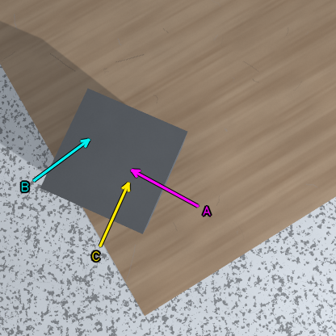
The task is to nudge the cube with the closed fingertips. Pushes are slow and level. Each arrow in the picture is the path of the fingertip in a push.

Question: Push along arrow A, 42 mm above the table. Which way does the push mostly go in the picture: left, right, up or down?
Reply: left

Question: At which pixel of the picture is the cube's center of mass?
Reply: (121, 165)

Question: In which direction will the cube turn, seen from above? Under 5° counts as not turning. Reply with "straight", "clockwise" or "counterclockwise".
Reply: straight
